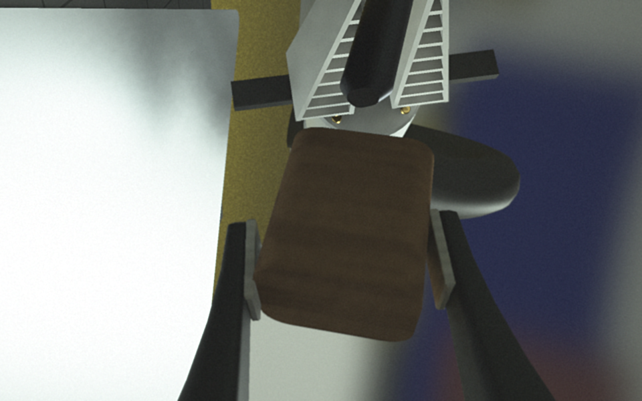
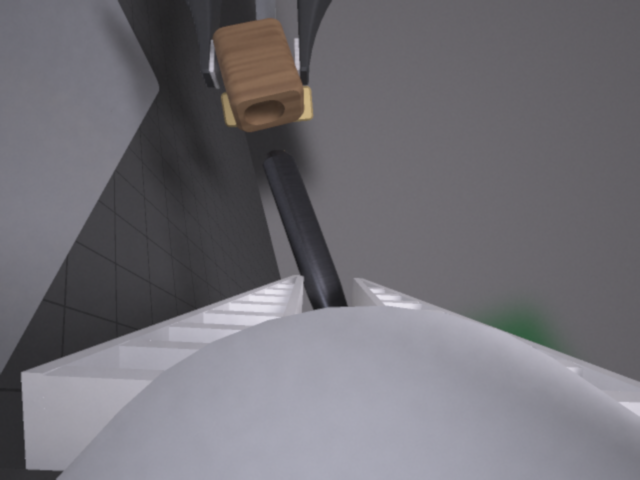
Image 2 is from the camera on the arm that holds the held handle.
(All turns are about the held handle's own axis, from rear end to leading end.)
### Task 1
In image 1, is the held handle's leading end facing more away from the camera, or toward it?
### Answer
toward
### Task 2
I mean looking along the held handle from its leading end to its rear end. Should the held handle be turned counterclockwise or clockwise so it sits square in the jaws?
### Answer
clockwise
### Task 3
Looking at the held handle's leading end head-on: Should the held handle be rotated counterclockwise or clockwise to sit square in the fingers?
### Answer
clockwise
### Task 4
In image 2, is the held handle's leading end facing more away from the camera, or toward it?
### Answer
away
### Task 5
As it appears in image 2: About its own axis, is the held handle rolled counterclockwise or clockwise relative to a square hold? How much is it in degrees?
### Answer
clockwise, 29°
